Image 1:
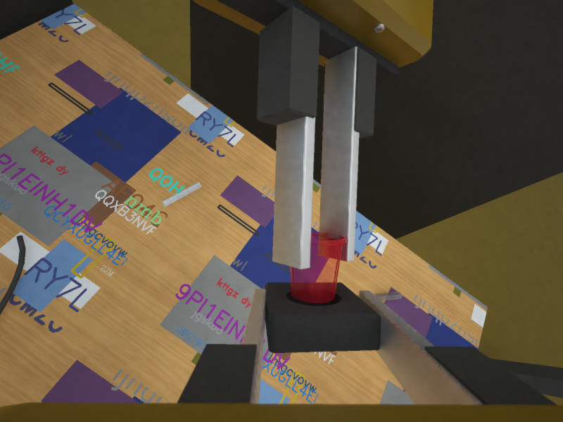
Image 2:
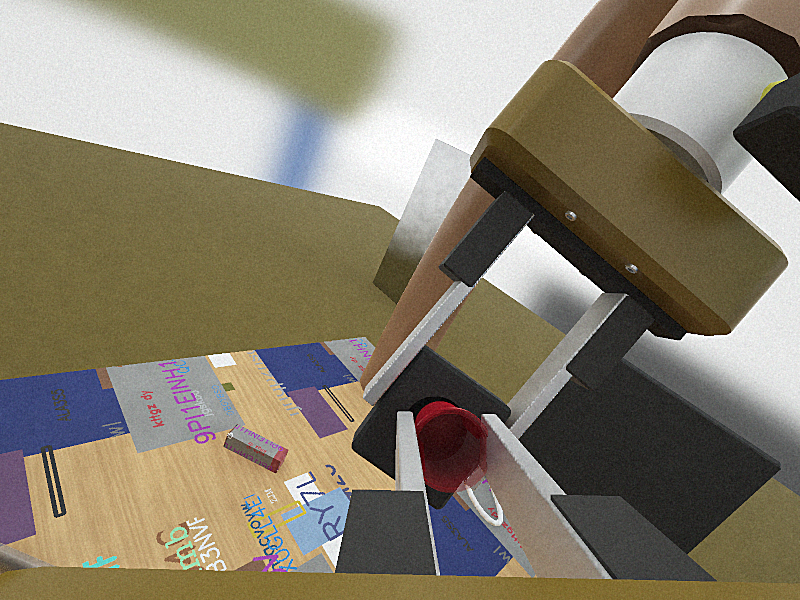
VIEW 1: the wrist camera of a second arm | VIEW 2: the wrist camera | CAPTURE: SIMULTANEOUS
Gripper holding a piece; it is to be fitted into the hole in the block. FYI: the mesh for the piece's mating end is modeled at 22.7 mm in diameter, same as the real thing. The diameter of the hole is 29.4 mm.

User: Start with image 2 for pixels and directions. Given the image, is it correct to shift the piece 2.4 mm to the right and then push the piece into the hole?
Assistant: No. That move goes the wrong way. Tilt the piece's rear end 2.0° to the left and 2.8° further from the camera, pivoting on its leading end. Move the piece 2.4 mm to the left. Then slide it straight in.
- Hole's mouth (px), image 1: (313, 296)
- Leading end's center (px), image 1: (312, 294)
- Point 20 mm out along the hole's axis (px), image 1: (314, 259)
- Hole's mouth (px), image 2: (434, 428)
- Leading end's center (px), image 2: (439, 426)
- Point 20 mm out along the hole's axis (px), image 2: (439, 445)
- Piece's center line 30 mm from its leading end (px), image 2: (450, 448)
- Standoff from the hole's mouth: 1.7 mm
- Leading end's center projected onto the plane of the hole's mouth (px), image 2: (439, 425)
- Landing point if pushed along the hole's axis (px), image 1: (312, 297)
